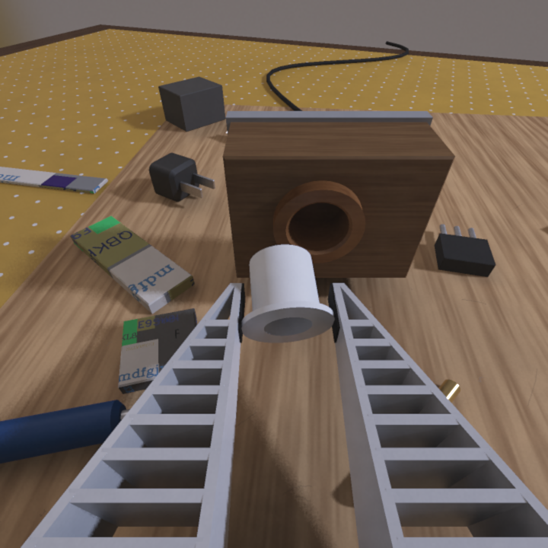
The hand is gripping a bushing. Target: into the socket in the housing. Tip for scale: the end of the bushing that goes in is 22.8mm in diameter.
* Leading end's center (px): (280, 262)
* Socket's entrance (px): (318, 230)
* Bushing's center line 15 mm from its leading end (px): (284, 299)
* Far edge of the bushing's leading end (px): (282, 277)
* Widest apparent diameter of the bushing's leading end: 62 px
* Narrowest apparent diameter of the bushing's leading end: 33 px
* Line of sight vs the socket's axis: 38°
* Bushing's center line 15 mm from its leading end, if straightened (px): (280, 293)
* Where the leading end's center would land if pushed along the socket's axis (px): (279, 242)
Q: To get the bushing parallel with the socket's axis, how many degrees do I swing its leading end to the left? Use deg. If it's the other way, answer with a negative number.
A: -4
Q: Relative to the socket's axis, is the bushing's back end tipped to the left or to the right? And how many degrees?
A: Right, 4°
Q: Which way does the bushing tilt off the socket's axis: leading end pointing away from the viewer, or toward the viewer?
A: Toward
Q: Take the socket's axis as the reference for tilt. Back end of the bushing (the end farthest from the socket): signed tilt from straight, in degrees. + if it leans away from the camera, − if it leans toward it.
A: 15°
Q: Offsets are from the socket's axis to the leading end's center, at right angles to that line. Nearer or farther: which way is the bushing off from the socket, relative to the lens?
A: Farther
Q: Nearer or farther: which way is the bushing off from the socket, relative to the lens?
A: Farther
